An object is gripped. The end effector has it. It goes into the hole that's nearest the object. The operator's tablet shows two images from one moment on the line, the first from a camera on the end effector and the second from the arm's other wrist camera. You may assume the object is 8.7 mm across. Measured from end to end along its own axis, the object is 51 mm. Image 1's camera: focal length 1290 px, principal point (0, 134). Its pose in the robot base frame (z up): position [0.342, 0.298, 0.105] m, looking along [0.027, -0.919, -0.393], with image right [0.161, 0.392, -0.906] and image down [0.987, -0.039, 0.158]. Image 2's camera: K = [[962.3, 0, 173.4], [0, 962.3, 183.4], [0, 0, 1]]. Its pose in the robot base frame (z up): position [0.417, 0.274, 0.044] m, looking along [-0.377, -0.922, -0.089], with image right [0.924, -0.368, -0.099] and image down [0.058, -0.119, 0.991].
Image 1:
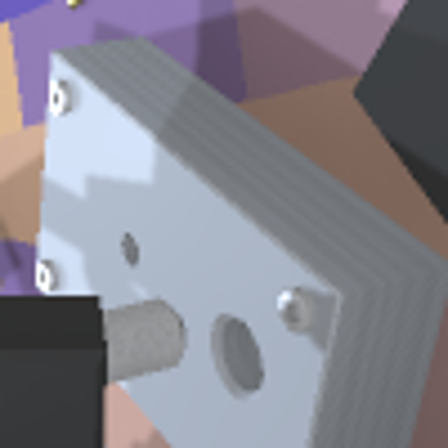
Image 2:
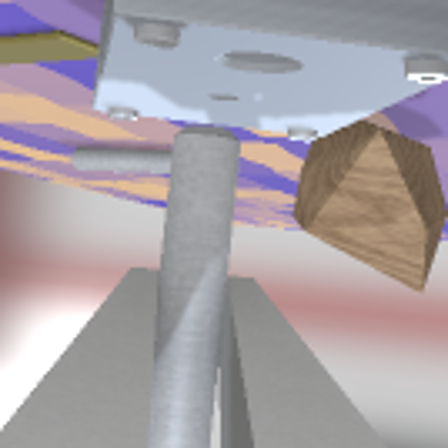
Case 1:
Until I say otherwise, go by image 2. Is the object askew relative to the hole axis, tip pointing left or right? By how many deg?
0°
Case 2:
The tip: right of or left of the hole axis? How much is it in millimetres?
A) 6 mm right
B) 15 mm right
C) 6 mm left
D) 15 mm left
C
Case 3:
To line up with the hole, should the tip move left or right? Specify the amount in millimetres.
right, 6 mm
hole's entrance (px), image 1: (236, 357)
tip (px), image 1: (173, 330)
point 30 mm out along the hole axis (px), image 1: (26, 414)
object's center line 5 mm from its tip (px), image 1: (139, 339)
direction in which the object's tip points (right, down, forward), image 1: [0.91, -0.15, 0.40]
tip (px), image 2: (208, 128)
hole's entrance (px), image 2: (258, 62)
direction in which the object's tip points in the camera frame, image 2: [0.11, -0.99, 0.09]
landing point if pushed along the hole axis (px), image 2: (215, 60)
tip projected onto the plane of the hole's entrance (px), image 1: (234, 315)
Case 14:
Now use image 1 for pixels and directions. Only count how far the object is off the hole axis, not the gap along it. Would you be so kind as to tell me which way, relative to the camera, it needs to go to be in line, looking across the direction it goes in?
Away from the camera
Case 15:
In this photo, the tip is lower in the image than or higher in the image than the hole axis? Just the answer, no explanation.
higher
